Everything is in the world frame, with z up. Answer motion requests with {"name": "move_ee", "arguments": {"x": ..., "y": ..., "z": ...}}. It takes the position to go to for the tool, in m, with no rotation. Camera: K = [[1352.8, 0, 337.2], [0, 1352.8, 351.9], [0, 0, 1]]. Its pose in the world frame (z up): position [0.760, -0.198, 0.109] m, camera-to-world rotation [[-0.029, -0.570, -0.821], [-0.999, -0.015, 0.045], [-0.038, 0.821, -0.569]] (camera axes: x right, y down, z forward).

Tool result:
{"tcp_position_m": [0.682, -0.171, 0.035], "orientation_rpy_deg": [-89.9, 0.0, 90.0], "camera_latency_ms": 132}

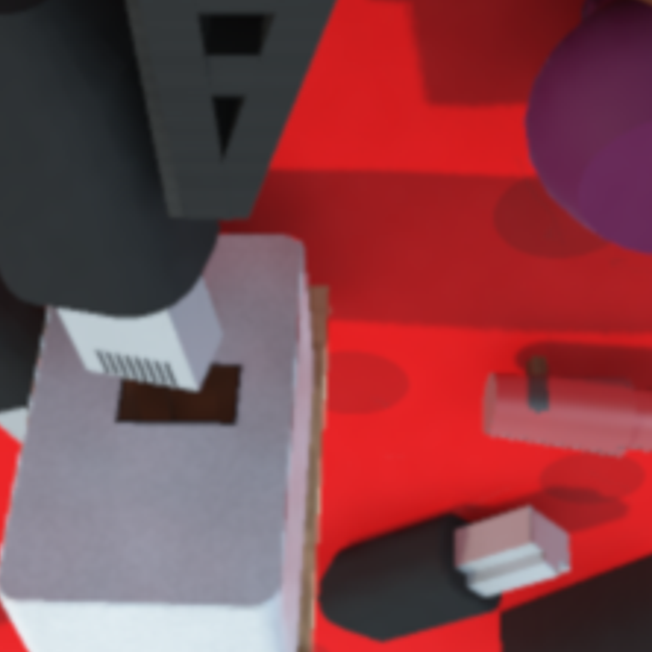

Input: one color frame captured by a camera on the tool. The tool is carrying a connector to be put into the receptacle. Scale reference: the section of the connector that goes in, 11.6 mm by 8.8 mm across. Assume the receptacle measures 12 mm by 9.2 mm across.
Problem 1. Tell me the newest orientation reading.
[-89.9, 0.0, 90.0]

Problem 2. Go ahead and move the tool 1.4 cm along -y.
{"name": "move_ee", "arguments": {"x": 0.682, "y": -0.185, "z": 0.035}}
